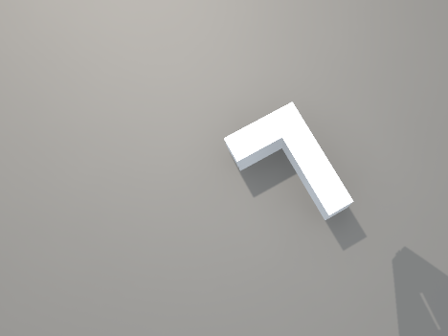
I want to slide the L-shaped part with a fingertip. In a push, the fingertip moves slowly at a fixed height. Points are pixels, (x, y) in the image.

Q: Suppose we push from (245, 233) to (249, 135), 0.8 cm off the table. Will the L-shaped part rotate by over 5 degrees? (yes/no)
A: yes
